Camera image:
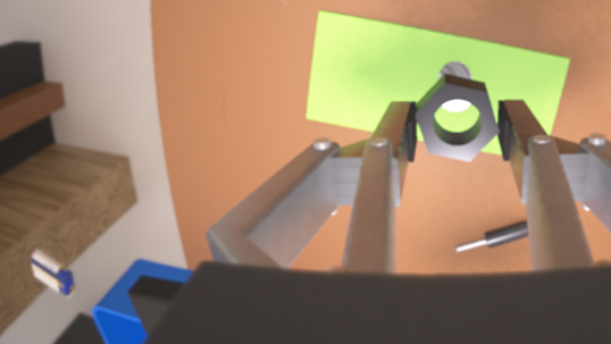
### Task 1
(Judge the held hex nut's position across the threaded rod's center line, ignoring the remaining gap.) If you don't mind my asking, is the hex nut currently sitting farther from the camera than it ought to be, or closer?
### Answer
closer
